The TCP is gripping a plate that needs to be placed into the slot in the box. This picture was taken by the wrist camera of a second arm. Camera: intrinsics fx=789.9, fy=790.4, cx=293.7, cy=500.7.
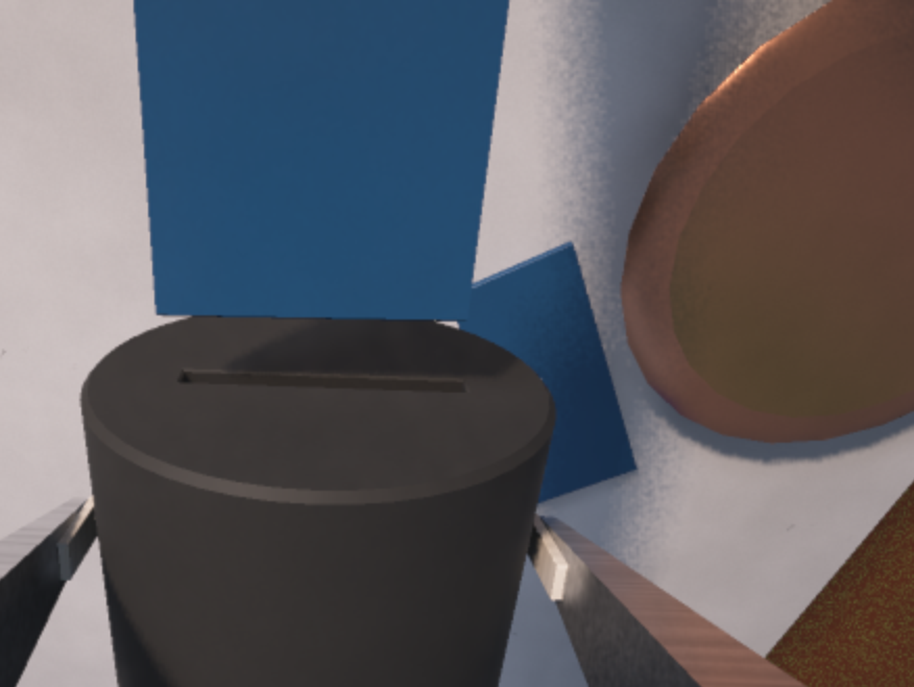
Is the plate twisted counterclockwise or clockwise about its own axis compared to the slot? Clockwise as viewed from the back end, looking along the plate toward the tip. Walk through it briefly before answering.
Across its tip, its midline runs from (157, 312) to (465, 318)
Matched to the slot, that would run from (158, 310) to (465, 319)
So it's rolled about 2° counterclockwise
Answer: Counterclockwise
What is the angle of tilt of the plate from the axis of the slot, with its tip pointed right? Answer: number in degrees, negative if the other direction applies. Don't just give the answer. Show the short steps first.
Tip at (311, 315)
30 mm back along its center line: (320, 15)
If it were straight, that would be at (321, 15)
The difference has a component of 1.2 px left
At about 10.21 px/mm, that's 1.2 / 10.21 = 0.1 mm
Its back end leans asin(0.1 / 30) = 0° that way
Answer: 0
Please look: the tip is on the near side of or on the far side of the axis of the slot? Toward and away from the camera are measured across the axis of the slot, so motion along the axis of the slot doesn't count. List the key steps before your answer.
Tip at (311, 315), slot at (323, 380)
Gap along the axis ≈ 10.8 mm
Pushed straight in, it lands at (308, 399)
Its miss has a component of 19.7 px to the near side
Scale that way ≈ 3.16 px/mm
Offset = 19.7 / 3.16 = 6.2 mm
Answer: Near side
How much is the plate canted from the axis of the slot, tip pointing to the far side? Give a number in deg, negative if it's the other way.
-1
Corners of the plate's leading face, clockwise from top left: (159, 308), (462, 314), (467, 322), (155, 316)
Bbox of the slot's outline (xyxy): [179, 369, 467, 391]
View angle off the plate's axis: 73 degrees
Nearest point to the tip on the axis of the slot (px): (326, 299)
